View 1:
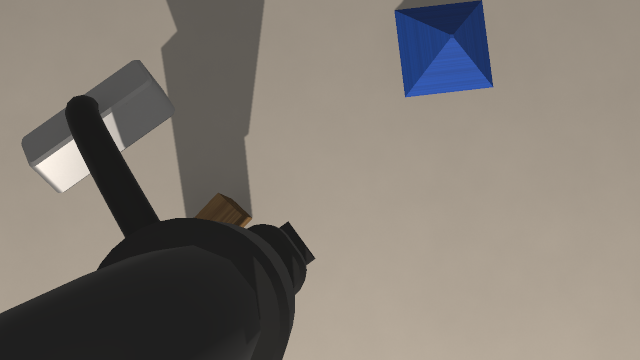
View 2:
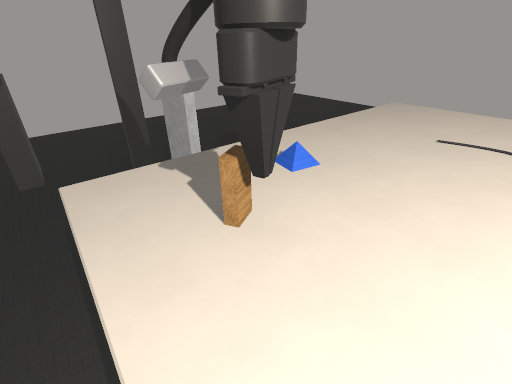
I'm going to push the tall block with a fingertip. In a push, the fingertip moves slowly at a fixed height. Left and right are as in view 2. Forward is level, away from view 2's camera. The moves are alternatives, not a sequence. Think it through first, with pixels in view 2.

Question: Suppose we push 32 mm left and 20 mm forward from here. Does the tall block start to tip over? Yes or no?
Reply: Center of mass: (236, 186)
Path: (262, 175) to (230, 167)
The push is 61 mm up, and the edge of the base is 10 mm past the center of mass.
Tipping takes table friction over about 0.2, and most tables have more.
Answer: Yes

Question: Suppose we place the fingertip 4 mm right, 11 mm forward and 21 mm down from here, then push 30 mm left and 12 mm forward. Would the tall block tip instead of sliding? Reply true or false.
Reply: Center of mass: (236, 186)
Path: (267, 190) to (237, 185)
The push is 39 mm up, and the edge of the base is 9 mm past the center of mass.
Tipping takes table friction over about 0.2, and most tables have more.
Answer: true
